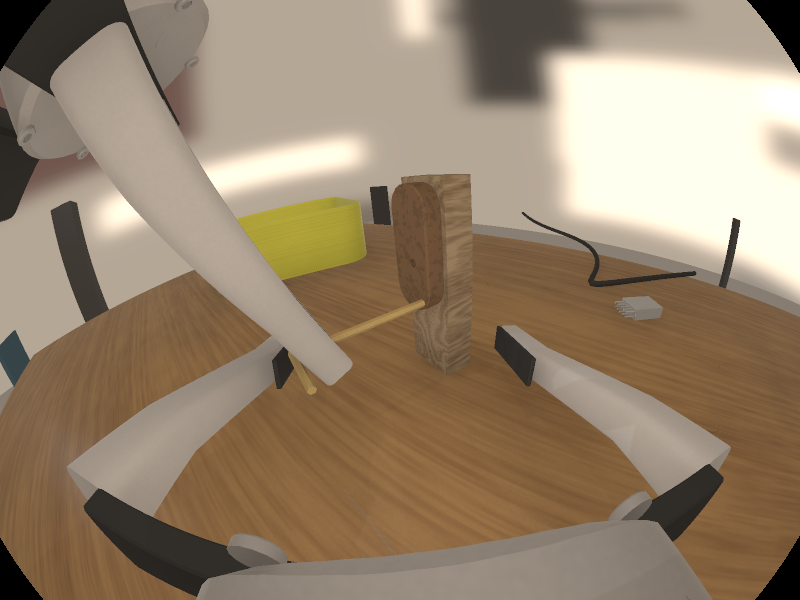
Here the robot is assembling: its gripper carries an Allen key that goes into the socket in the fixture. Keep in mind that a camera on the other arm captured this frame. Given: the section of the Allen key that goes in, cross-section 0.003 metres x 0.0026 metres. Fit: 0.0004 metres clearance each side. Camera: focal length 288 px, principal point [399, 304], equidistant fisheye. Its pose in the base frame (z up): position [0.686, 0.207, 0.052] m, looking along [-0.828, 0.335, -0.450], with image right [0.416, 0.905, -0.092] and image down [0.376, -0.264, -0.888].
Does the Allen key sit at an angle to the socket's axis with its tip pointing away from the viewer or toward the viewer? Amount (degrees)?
0°
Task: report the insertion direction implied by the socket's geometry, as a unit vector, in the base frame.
[-0.16, 0.99, 0.00]
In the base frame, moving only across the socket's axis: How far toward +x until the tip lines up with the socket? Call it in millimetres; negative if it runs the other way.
-6
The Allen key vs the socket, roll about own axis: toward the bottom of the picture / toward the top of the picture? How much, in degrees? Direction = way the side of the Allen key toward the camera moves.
Can't tell exactly from this view: somewhere between 3° up and 52° down. A closer look or another angle would help.
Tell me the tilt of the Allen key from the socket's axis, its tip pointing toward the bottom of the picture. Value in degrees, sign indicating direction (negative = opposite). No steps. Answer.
0
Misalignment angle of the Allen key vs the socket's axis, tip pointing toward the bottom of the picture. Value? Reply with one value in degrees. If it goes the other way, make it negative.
0
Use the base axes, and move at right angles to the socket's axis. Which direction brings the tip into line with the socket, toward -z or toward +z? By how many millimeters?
14 mm +z
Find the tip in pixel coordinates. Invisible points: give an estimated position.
[423, 302]
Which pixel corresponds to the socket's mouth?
[413, 263]
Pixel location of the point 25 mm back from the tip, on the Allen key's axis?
[365, 326]
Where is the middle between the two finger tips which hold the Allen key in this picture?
[327, 357]
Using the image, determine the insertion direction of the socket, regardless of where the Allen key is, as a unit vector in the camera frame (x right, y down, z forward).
[0.83, -0.32, 0.46]
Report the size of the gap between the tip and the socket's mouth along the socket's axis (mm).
1
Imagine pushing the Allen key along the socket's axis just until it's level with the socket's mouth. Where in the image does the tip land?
[425, 301]
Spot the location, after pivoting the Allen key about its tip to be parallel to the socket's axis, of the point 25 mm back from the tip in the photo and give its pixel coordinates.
[365, 325]
